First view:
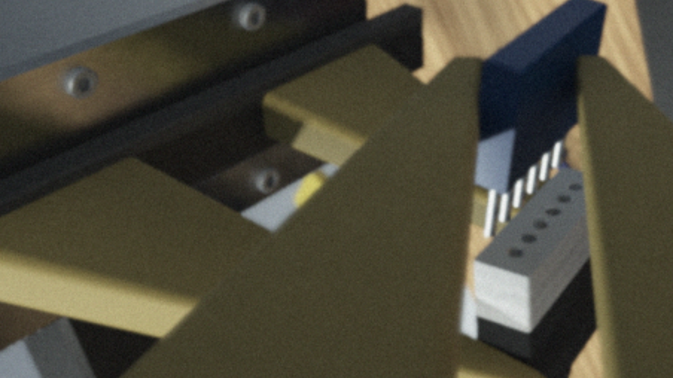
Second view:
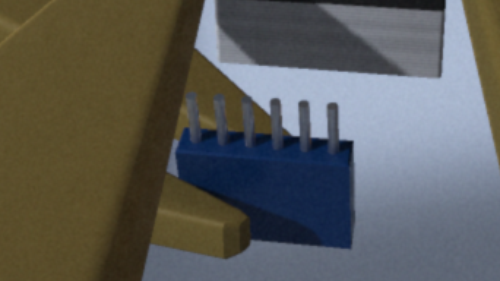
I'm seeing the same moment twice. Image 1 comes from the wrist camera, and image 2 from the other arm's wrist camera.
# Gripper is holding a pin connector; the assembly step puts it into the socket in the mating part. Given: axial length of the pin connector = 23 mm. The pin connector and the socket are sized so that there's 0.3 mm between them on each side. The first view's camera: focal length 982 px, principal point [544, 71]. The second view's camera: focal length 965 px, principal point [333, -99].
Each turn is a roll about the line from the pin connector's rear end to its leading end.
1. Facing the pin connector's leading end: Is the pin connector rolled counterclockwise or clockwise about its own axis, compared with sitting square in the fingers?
Counterclockwise
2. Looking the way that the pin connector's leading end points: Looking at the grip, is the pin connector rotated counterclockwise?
No
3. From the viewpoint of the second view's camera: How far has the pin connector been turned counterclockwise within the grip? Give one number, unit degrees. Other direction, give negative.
+27
